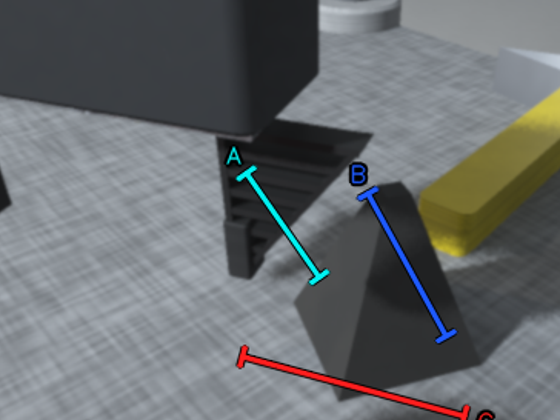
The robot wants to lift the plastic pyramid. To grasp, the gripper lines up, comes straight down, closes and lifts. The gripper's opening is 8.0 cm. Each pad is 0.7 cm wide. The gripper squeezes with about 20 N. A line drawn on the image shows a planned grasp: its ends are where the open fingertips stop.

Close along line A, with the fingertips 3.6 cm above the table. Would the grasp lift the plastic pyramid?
No.
